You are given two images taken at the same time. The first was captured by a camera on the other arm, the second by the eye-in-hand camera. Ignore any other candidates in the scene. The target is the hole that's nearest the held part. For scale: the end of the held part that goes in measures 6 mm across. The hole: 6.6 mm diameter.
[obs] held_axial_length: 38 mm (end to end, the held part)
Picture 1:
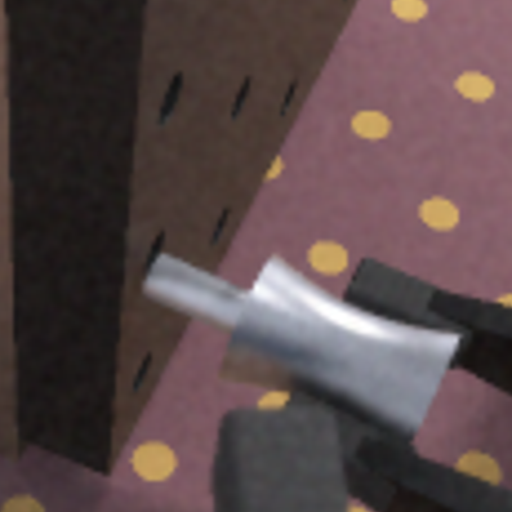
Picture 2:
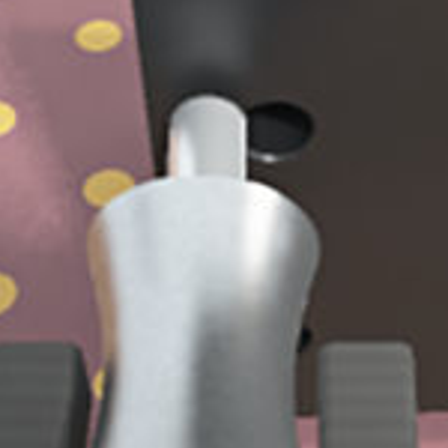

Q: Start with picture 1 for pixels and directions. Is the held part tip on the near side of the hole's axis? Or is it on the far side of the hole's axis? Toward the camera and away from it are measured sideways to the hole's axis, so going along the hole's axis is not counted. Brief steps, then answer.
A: Picture 1: tip at [152, 274], hole at [154, 253]
Picture 2: tip at [208, 121], hole at [275, 131]
Let g be the gap along the axis, d the offset away from picture 1's camera, and s the offset downward in picture 1
s ≈ 2.7 mm
In picture 1 it looks 0.7 mm out along the axis: 0.98 g + 0.19 d = 0.7
In picture 2 it looks -5.4 mm across the axis (right is positive): 0.55 d - 0.84 s = -5.4
Solving: g = 1.8 mm, d = -5.7 mm
So: near side
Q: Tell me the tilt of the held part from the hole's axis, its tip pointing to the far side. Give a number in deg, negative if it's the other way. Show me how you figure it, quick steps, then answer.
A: If it were straight, the held part would be seen about 79° from end-on
It's seen about 80° from end-on
Its rear end leans 80 - 79 = 1° to the far side, so its tip points to the near side
So: -1
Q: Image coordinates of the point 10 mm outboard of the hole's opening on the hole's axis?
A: [224, 280]
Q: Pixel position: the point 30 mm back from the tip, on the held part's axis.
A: [370, 371]
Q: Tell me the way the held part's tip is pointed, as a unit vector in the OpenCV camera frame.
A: [-0.88, -0.40, 0.25]
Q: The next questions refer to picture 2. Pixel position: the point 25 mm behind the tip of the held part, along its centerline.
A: [198, 385]
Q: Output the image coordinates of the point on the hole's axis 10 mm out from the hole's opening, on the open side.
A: [279, 220]
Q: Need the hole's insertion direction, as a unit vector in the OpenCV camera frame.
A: [-0.05, -0.76, 0.65]
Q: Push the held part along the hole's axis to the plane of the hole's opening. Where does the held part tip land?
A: [208, 105]
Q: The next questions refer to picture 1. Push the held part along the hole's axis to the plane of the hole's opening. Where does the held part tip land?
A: [139, 269]
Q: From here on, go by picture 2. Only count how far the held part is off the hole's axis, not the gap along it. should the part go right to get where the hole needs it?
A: yes
